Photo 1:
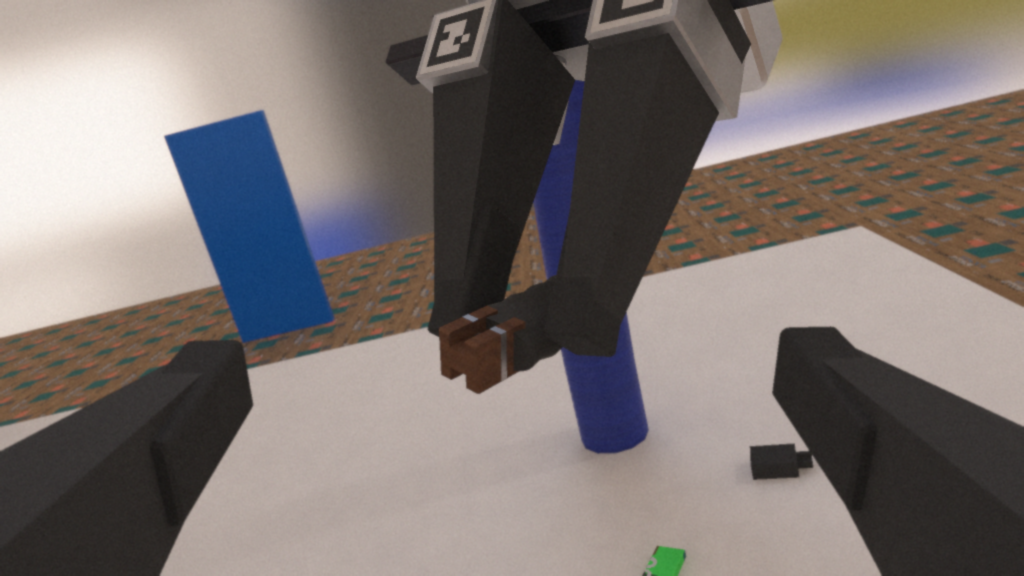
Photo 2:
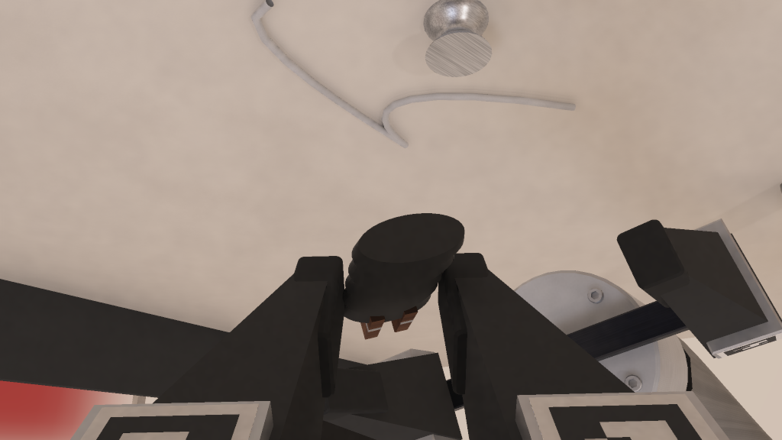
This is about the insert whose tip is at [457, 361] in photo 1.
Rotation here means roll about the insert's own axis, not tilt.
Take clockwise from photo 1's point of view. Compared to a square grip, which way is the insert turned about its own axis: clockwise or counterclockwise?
clockwise
